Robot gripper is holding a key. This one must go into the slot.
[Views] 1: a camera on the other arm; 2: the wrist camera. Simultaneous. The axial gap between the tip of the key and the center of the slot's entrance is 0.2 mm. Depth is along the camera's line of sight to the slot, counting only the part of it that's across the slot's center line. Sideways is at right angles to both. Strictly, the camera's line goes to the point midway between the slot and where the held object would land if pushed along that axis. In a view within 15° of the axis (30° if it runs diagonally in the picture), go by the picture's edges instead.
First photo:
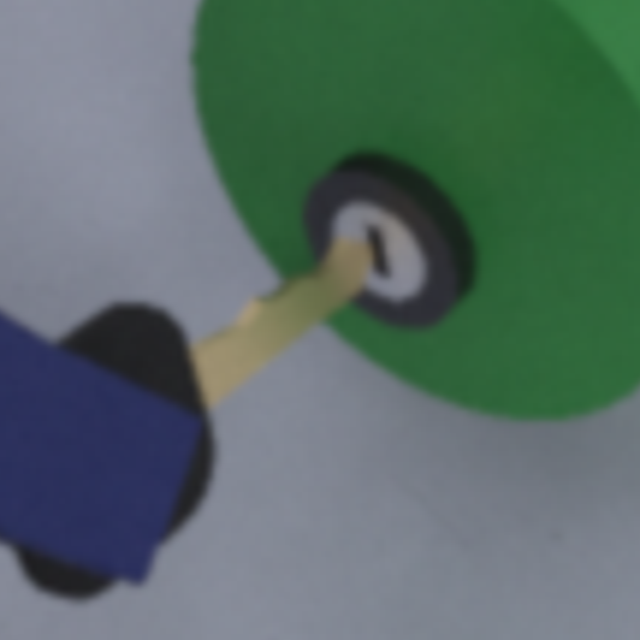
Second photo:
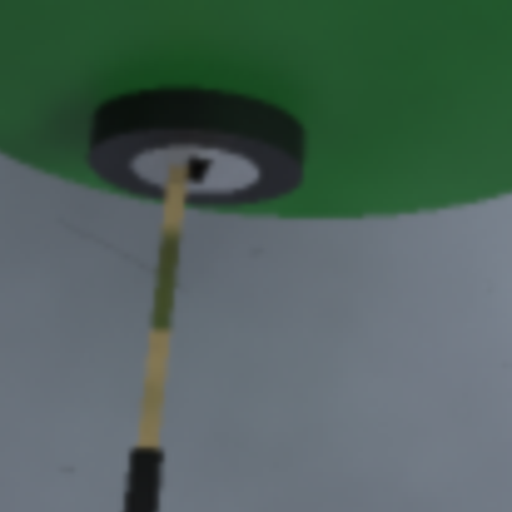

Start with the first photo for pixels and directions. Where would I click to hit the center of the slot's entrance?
(378, 251)
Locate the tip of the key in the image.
(365, 249)
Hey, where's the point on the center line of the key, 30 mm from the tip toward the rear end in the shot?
(194, 380)
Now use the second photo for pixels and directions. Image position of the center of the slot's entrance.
(195, 170)
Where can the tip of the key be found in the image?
(178, 170)
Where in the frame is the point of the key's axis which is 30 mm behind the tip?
(146, 459)
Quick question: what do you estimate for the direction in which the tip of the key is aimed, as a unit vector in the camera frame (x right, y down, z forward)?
[0.08, -0.92, 0.40]
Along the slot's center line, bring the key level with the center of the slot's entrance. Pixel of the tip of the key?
(178, 168)
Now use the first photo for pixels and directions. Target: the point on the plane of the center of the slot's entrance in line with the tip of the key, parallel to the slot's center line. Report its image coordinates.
(366, 248)
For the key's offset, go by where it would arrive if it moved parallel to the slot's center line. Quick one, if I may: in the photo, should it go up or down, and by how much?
Down, 1.2 mm
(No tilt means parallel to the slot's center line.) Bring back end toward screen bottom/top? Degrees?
Toward screen bottom, 4°
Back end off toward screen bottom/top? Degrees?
Toward screen top, 4°
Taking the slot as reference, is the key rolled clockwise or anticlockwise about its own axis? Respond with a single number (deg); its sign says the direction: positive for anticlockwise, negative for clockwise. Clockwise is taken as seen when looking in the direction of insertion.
7
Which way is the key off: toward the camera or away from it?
Away from the camera, 1.3 mm.
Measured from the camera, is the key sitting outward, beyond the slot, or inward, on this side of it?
Outward
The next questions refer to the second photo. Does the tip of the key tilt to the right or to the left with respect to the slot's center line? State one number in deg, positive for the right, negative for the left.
1
